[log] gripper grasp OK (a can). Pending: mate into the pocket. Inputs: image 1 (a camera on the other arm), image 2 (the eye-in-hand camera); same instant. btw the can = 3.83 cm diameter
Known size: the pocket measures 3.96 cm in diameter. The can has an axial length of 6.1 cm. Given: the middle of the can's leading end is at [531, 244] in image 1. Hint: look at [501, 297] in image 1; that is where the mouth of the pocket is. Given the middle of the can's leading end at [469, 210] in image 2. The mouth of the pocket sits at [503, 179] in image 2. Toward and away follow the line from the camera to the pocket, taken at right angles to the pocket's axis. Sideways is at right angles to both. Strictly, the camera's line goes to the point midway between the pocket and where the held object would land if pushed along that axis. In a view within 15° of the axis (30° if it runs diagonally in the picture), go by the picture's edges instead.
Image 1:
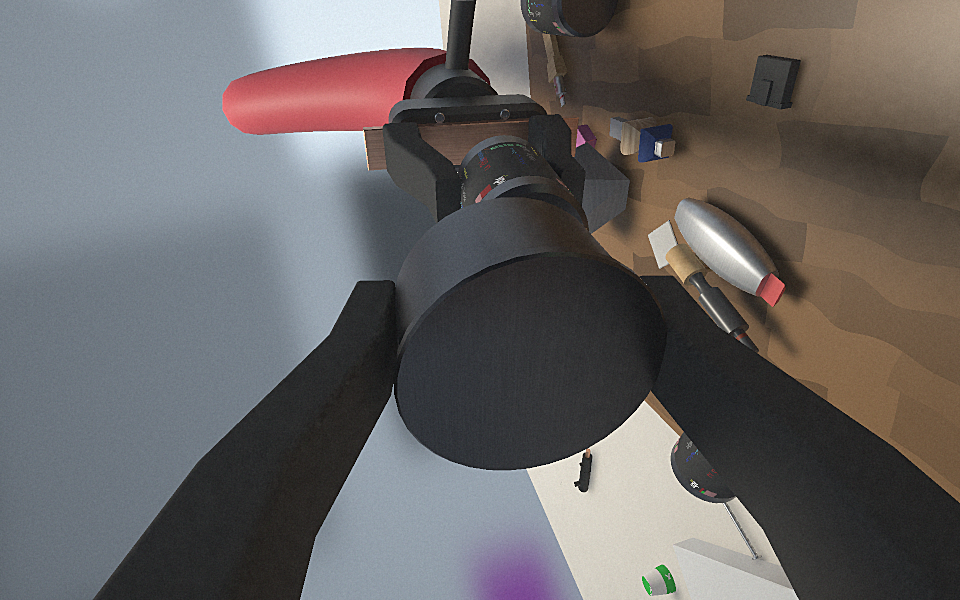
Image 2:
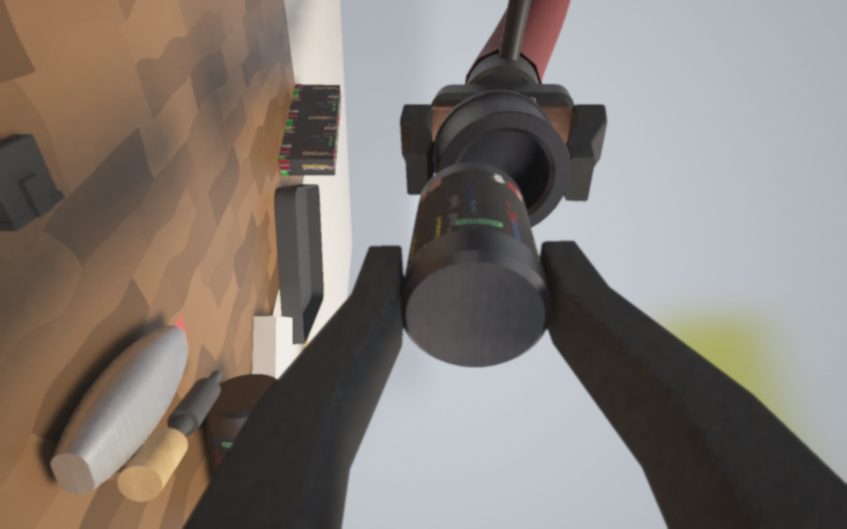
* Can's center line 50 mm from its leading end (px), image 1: [505, 189]
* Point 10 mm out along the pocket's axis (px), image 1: [492, 278]
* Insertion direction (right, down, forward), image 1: [0.18, 0.53, -0.83]
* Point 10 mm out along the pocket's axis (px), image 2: [507, 189]
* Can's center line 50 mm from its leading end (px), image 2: [473, 292]
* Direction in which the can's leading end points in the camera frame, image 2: [0.08, -0.55, 0.83]
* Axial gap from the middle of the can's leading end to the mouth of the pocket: 28.5 mm
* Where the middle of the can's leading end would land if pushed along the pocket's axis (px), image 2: [463, 180]
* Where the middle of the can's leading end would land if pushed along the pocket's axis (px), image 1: [561, 290]
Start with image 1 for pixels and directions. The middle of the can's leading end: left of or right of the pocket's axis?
Right
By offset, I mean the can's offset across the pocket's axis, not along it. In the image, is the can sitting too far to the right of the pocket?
Yes
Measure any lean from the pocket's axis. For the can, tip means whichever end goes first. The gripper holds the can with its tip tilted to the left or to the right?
The tip is tilted to the left.
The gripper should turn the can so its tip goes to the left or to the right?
So the tip goes to the right.
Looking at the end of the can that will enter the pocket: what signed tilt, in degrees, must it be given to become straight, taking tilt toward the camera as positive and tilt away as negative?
-2°
